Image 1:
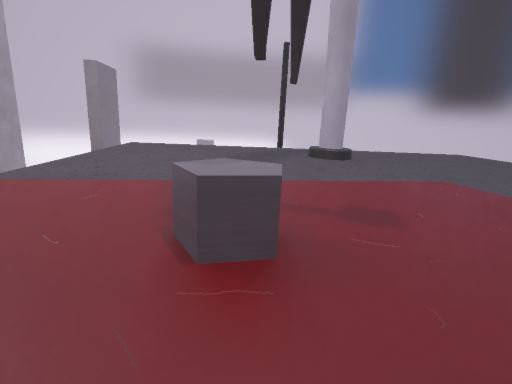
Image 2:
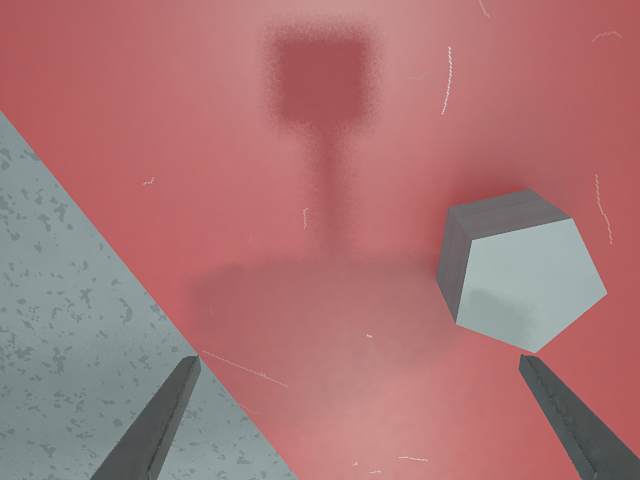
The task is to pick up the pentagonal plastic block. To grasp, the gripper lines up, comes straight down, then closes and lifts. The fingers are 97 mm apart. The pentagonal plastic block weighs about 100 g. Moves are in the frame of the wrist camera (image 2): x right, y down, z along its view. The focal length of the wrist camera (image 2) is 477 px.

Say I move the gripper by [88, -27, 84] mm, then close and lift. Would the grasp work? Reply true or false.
true

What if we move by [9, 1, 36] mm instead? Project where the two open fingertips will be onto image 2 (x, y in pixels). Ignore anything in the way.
[248, 339] and [504, 339]

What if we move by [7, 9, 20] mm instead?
[233, 374] and [514, 373]

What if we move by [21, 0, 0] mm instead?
[267, 362] and [587, 361]
